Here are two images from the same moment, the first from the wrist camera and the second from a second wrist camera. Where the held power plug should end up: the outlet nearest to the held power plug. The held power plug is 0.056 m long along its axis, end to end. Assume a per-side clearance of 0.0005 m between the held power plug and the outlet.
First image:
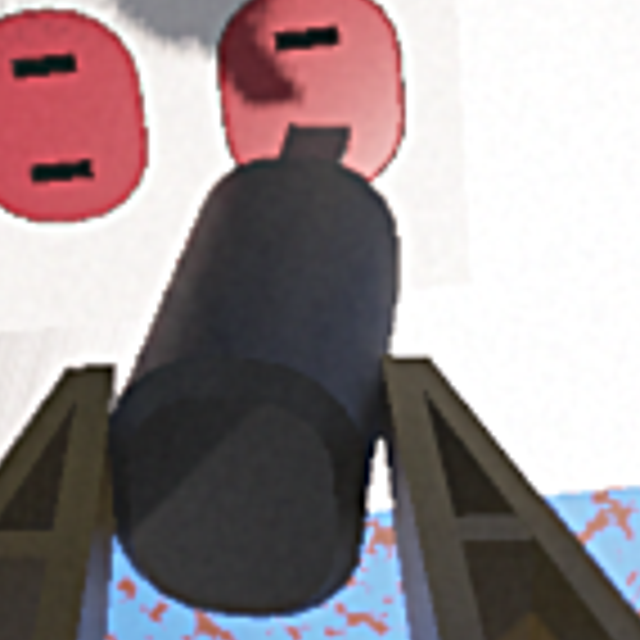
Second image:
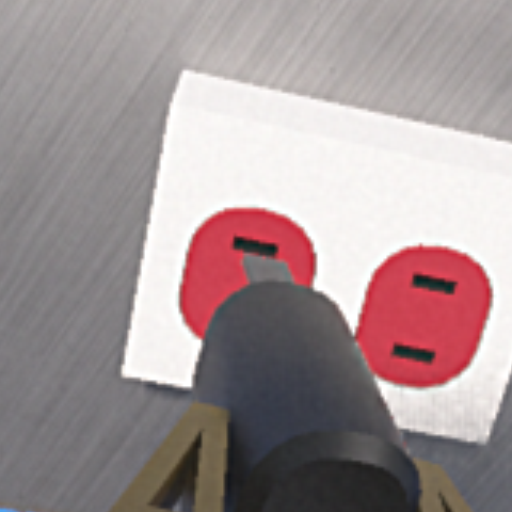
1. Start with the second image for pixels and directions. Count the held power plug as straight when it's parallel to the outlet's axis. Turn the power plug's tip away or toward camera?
away
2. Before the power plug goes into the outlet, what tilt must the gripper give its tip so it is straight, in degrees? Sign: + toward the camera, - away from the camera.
-2°
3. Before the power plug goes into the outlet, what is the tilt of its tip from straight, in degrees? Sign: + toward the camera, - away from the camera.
+2°
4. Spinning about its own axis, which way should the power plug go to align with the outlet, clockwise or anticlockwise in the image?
It should go anticlockwise.
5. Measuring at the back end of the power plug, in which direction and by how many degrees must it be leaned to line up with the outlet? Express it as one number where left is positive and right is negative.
+10°
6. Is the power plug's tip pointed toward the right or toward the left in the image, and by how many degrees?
Toward the left, 10°
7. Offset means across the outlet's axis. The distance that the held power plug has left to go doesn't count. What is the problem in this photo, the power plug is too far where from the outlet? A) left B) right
B
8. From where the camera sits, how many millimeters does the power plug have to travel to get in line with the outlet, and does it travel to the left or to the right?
1 mm, to the left
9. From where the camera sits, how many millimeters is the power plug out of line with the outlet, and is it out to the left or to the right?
1 mm, to the right
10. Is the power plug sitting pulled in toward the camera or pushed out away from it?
Pulled in toward the camera, 4 mm.
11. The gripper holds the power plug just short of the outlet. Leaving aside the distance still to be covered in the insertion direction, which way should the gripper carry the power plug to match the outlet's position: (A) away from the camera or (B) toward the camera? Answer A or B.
A
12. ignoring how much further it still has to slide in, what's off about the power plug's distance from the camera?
it's too close
